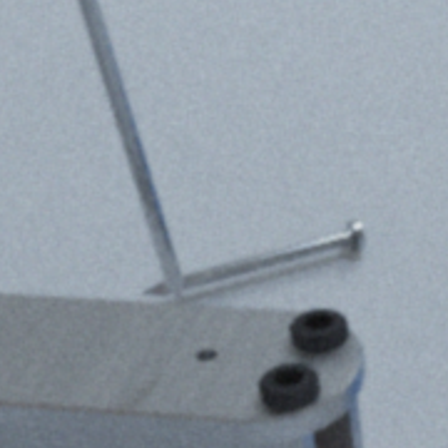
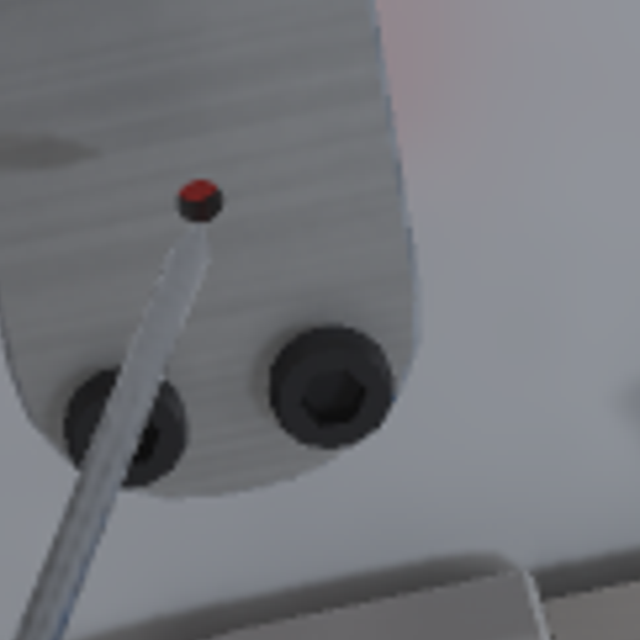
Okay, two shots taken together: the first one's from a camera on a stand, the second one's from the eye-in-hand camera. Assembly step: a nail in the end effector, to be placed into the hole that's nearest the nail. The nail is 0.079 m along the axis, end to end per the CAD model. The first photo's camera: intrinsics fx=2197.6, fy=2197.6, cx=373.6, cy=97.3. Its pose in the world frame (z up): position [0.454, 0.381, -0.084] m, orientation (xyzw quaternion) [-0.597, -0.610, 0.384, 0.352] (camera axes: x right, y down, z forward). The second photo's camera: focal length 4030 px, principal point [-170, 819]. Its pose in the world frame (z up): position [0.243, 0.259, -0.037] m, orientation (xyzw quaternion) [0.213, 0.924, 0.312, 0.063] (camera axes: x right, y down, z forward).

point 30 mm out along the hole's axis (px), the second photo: [253, 494]
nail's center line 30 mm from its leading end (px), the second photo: [65, 568]
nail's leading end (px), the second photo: [201, 224]
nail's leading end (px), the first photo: [180, 300]
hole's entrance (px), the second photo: [199, 201]

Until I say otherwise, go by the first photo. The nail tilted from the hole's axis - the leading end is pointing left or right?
right

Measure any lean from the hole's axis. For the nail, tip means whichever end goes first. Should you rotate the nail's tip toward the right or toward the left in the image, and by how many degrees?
Toward the left, 5°
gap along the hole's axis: 6.6 mm
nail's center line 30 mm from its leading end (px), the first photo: [113, 82]
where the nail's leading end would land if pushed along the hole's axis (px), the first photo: [189, 354]
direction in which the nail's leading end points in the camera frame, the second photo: [0.26, -0.59, 0.77]

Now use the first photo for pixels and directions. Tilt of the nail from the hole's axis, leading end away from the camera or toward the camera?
away

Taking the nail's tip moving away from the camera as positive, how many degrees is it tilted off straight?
15°

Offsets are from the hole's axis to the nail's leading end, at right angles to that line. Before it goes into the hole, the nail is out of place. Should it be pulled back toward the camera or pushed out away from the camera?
Pulled back
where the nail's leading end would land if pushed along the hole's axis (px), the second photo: [190, 167]
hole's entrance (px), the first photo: [206, 355]

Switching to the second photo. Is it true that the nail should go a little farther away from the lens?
Yes

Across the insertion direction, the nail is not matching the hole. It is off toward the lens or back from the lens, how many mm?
Toward the lens, 1.9 mm.
